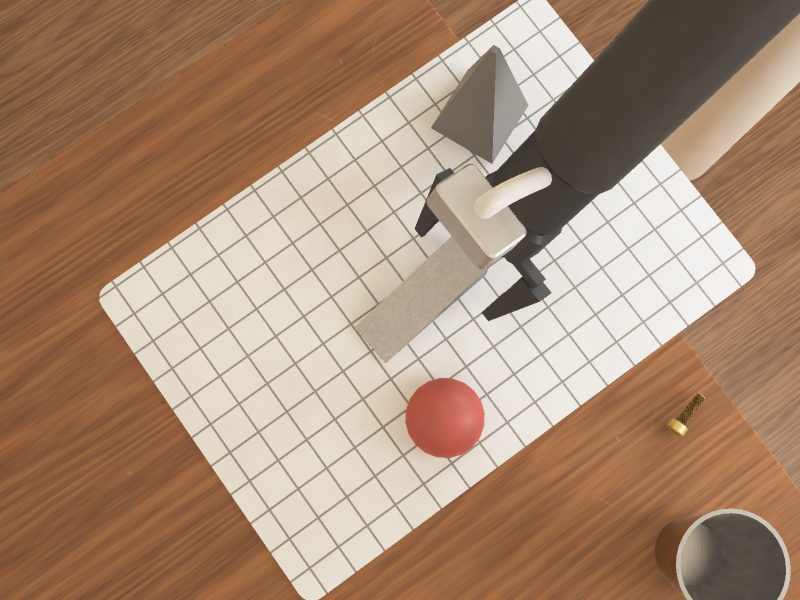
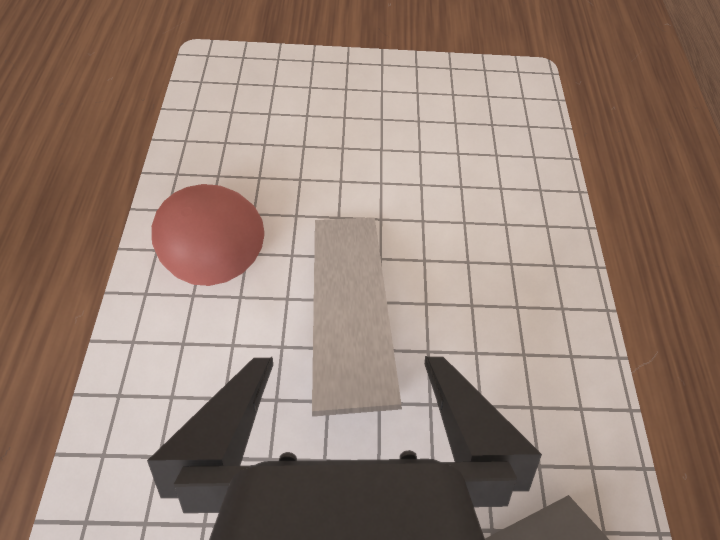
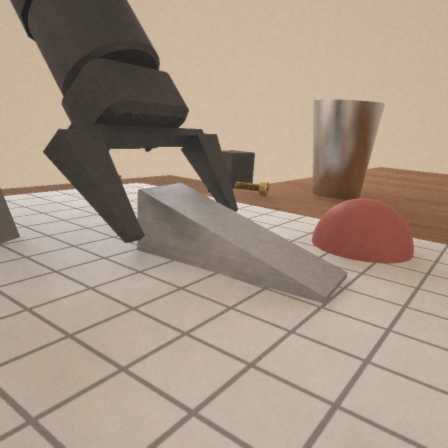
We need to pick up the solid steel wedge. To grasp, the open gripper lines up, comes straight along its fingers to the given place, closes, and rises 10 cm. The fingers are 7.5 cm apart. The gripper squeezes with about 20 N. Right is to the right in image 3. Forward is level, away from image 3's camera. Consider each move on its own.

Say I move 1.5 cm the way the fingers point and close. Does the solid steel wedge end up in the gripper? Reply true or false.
true

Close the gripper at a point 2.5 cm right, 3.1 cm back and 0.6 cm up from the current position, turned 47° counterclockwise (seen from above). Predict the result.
A finger hits the solid steel wedge on the way in.

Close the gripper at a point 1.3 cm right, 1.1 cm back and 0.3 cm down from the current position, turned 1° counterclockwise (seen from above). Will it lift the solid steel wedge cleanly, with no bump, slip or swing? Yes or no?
Yes

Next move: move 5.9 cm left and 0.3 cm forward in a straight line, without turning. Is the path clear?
No.
